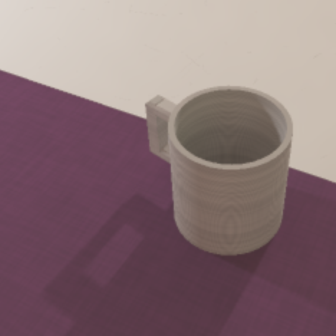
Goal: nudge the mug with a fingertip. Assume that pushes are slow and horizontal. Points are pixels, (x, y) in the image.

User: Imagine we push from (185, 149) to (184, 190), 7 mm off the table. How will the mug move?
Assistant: It slides, and turns counterclockwise by about 30° (seen from above).
